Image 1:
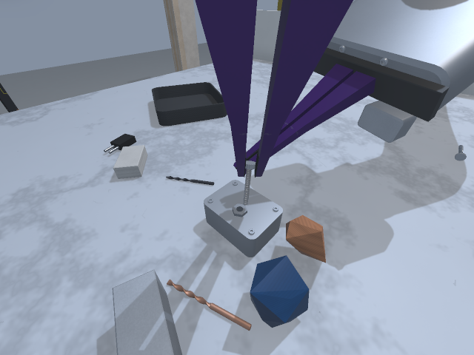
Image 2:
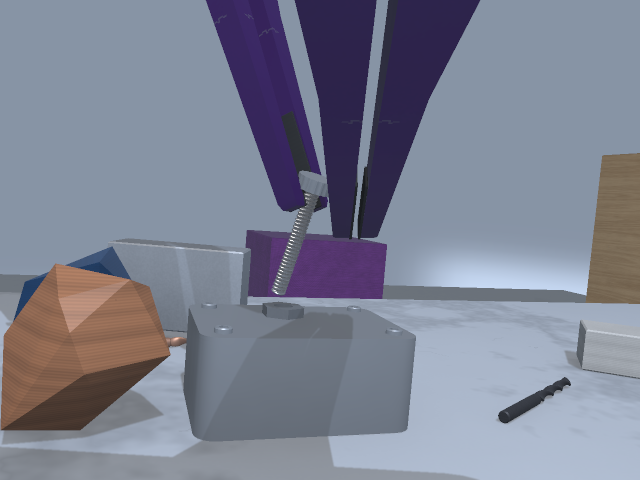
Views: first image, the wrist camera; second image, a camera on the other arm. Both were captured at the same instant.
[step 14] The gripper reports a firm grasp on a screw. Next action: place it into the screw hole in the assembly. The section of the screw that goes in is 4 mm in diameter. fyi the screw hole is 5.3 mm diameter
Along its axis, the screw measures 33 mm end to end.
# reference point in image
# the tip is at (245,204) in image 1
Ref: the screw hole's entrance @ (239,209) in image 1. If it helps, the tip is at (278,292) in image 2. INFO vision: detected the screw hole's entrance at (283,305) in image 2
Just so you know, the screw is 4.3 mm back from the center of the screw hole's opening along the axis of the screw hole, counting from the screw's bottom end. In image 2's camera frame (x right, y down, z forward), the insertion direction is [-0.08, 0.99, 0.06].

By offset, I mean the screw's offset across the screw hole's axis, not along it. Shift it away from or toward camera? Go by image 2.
Away

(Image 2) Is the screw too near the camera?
Yes

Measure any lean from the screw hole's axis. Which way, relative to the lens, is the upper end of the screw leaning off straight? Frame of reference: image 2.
Toward the lens

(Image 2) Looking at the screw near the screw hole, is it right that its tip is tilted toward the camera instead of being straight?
No

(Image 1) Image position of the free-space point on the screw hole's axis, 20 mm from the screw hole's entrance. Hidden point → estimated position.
(239,189)

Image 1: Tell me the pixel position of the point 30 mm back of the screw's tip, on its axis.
(249,166)

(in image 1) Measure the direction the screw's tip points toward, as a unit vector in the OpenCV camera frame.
[-0.08, 0.93, 0.36]

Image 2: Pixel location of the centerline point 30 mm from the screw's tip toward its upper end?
(313,187)

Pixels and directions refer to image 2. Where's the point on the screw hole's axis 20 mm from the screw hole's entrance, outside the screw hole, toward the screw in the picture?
(289,233)

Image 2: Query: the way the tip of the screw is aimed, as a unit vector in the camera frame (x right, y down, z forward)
[-0.32, 0.90, 0.28]

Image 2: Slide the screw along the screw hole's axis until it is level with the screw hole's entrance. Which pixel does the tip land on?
(276,308)

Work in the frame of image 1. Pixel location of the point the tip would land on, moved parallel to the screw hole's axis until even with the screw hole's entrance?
(245,208)

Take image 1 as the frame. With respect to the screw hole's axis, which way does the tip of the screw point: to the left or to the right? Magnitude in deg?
Left, 4°

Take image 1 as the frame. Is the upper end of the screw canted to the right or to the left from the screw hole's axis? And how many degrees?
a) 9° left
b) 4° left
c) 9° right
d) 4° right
d
